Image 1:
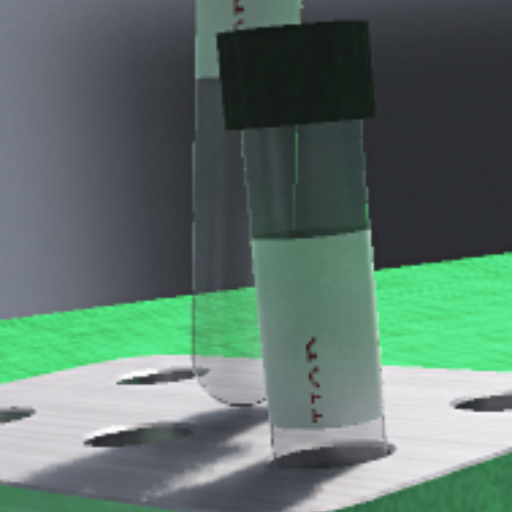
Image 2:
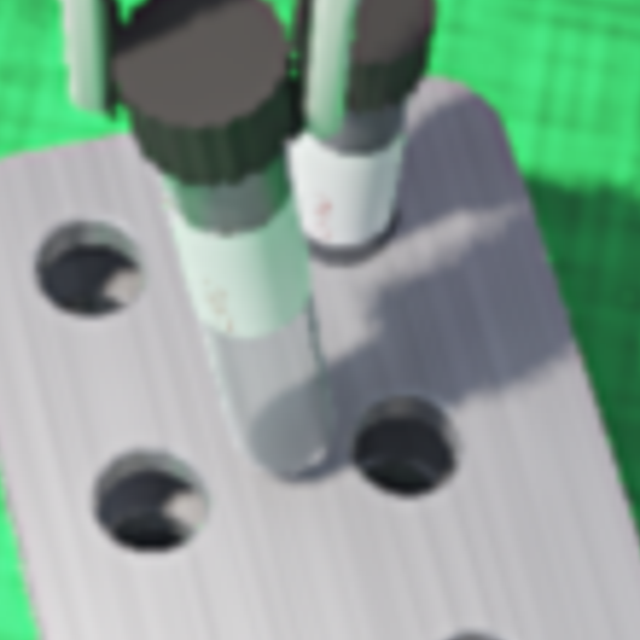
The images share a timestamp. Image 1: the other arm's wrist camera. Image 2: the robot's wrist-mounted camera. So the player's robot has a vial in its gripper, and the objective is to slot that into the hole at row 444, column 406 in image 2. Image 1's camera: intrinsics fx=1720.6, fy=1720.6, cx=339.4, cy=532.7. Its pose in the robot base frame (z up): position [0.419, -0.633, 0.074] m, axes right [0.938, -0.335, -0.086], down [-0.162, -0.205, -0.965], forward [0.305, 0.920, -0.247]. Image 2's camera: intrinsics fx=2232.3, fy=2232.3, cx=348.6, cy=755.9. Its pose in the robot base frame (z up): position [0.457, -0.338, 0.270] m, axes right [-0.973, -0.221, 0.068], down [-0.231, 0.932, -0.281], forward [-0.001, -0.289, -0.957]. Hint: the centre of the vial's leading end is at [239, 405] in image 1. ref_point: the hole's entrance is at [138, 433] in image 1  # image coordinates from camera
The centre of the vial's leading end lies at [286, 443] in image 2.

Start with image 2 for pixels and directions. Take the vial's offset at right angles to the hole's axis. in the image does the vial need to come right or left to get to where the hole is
right
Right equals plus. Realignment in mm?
13.4 mm
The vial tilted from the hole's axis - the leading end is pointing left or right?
Right
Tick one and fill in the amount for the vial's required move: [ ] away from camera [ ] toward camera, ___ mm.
Away from camera, 2.7 mm
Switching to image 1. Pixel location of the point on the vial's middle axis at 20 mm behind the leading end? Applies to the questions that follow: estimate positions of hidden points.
[243, 231]
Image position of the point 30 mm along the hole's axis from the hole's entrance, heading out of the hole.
[106, 162]
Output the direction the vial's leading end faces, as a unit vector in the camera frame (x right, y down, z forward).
[-0.03, 0.98, 0.19]
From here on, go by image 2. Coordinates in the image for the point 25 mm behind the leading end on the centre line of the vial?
[263, 338]
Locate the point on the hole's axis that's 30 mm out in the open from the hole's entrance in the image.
[434, 320]
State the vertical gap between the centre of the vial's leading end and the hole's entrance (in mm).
0.8
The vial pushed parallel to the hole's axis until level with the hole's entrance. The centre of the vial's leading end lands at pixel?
[286, 446]
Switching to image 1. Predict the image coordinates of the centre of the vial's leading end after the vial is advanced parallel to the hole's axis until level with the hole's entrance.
[240, 412]
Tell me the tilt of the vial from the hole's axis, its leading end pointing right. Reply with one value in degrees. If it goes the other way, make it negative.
-7
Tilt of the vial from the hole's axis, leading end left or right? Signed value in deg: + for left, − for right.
+7
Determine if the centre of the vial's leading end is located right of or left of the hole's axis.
Right
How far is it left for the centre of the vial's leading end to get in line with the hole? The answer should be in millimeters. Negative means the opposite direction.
+11.9
